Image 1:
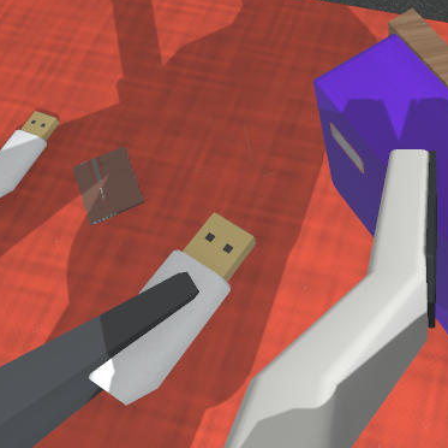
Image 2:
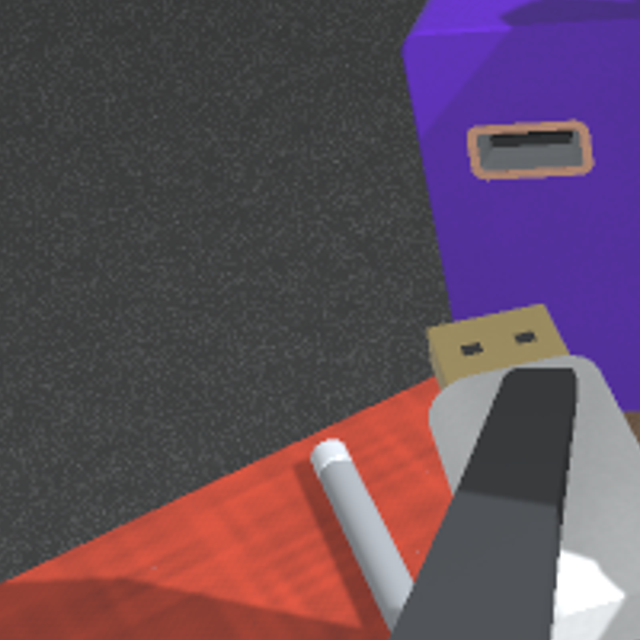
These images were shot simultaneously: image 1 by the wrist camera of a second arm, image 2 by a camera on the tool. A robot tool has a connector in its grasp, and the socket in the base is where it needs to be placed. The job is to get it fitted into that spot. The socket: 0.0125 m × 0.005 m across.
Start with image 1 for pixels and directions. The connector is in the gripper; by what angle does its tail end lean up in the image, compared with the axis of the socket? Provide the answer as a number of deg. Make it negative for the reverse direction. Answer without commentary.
-20

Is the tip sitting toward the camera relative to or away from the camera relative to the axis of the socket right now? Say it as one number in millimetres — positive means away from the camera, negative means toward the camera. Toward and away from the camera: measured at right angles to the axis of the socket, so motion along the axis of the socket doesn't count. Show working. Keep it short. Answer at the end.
Image 1: tip at [235, 227], socket at [347, 147]
Image 2: tip at [487, 333], socket at [530, 150]
Let g be the gap along the axis, d the offset away from image 1's camera, and s the offset downward in image 1
s ≈ 1.8 mm
In image 1 it looks 32.6 mm out along the axis: 0.97 g + 0.23 d = 32.6
In image 2 it looks 19.0 mm out along the axis: 0.48 g + 0.87 d + 0.07 s = 19.0
Solving: g = 32.7 mm, d = 3.6 mm
=> 3.6

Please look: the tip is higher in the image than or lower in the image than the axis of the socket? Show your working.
Tip at [235, 227], socket at [347, 147]
Gap along the axis ≈ 32.7 mm
Pushed straight in, it lands at [348, 155]
Its miss has a component of 7.3 px down in the image
Scale that way ≈ 3.95 px/mm
Offset = 7.3 / 3.95 = 1.8 mm
=> lower

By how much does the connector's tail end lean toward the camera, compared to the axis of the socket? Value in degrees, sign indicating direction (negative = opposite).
11
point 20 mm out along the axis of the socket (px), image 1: [278, 191]
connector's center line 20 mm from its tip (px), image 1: [180, 297]
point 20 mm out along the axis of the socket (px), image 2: [503, 234]
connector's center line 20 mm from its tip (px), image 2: [536, 446]
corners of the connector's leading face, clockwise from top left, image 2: [426, 326], [543, 301], [546, 338], [430, 364]
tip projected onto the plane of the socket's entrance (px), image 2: [534, 180]
